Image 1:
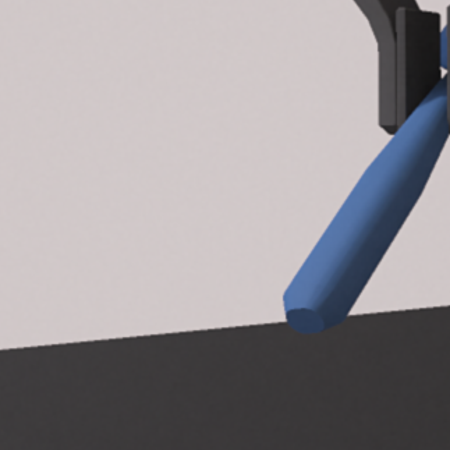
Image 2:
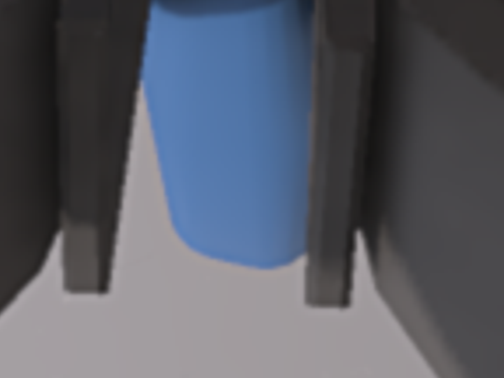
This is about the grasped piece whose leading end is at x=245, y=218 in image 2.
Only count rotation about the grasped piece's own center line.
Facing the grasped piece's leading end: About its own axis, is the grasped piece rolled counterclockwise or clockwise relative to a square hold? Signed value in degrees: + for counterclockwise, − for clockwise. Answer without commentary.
10

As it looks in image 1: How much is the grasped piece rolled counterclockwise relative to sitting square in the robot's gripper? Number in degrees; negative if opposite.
10

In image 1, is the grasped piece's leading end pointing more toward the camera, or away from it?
toward

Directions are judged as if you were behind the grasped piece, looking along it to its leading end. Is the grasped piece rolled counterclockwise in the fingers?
no

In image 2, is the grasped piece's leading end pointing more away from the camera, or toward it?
away
